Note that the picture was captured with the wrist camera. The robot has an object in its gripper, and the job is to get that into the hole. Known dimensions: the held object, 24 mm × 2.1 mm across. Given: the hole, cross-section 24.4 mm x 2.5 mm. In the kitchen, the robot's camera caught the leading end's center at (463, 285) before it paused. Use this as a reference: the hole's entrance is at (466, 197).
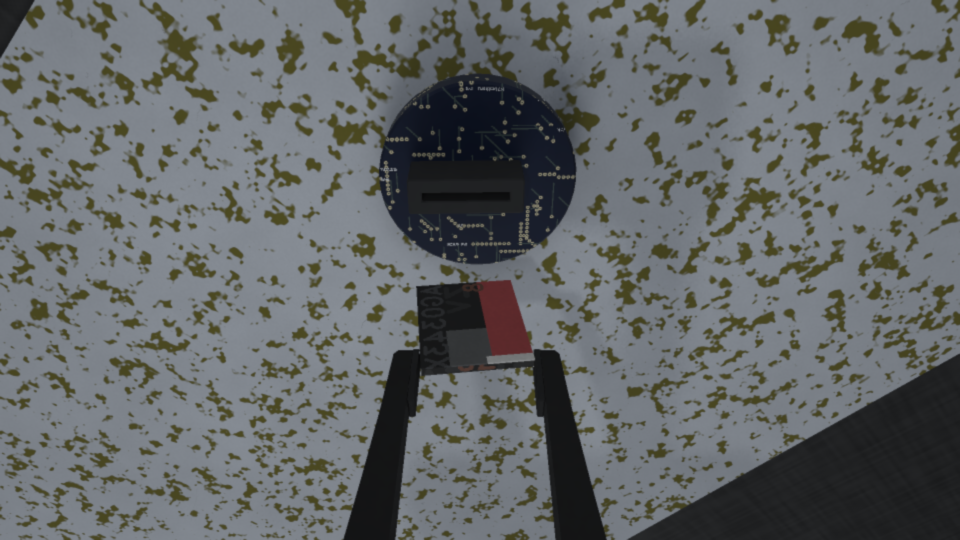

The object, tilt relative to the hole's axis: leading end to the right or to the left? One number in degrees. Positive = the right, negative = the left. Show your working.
Leading end at (463, 285)
30 mm back along its center line: (477, 361)
If it were straight, that would be at (463, 363)
The difference has a component of 14.0 px to the right
At about 4.72 px/mm, that's 14.0 / 4.72 = 3.0 mm
Its back end leans asin(3.0 / 30) = 6° that way, so its leading end points to the left
=> -6
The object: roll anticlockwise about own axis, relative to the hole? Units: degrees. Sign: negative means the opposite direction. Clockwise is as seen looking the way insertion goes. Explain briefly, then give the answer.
Across its leading end, its midline runs from (416, 289) to (510, 282)
Matched to the hole, that would run from (416, 289) to (510, 282)
So it's rolled about 0°
=> 0
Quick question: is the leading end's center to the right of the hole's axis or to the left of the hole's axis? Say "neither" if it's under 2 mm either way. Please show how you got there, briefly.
Leading end at (463, 285), hole at (466, 197)
Gap along the axis ≈ 24.4 mm
Pushed straight in, it lands at (463, 239)
Its miss has a component of 2.2 px to the left
Scale that way ≈ 3.54 px/mm
Offset = 2.2 / 3.54 = 0.6 mm
=> neither
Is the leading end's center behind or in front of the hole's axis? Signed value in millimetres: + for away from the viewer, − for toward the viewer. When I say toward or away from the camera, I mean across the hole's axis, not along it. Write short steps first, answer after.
Leading end at (463, 285), hole at (466, 197)
Gap along the axis ≈ 24.4 mm
Pushed straight in, it lands at (463, 239)
Its miss has a component of 42.4 px away from the viewer
Scale that way ≈ 3.17 px/mm
Offset = 42.4 / 3.17 = 13.4 mm
=> +13.4
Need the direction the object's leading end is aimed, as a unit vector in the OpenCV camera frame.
[-0.12, -0.51, 0.85]
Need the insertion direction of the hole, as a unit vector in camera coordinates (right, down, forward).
[-0.02, -0.52, 0.85]
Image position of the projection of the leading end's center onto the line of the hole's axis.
(466, 239)
